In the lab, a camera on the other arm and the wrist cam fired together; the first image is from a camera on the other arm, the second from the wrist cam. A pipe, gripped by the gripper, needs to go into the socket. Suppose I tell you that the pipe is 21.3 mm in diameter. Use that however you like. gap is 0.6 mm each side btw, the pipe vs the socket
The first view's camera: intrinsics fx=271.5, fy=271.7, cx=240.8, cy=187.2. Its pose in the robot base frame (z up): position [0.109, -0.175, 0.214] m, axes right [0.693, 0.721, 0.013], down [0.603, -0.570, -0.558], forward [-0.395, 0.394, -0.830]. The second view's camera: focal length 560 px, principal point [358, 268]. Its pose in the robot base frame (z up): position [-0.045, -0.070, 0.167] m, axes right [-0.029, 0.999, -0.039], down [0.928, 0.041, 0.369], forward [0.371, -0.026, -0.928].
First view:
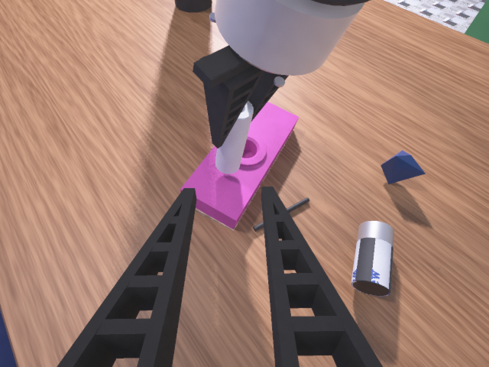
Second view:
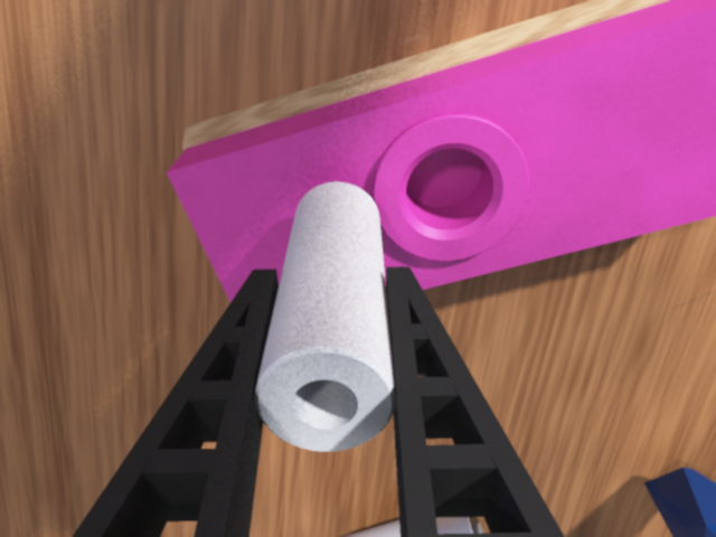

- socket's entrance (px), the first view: [245, 147]
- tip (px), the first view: [227, 163]
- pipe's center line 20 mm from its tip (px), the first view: [230, 149]
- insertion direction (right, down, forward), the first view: [-0.14, 0.49, 0.86]
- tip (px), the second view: [337, 221]
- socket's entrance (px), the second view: [450, 193]
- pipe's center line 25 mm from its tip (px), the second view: [334, 272]
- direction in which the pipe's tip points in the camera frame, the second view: [0.00, -0.50, 0.87]
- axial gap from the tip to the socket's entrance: 6 mm
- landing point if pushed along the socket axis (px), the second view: [337, 212]
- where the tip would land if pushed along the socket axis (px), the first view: [227, 167]

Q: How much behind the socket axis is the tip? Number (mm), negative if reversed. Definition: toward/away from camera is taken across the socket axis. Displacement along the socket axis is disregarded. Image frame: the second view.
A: 0

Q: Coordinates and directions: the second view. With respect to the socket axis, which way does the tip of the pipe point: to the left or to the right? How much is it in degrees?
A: 0°

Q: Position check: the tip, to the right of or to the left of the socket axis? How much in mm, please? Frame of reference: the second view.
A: 29 mm left

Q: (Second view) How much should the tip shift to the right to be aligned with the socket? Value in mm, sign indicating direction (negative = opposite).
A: 29

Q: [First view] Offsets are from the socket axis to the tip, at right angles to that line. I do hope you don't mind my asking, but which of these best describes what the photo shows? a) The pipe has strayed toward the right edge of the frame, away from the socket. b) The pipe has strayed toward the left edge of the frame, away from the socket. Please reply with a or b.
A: b
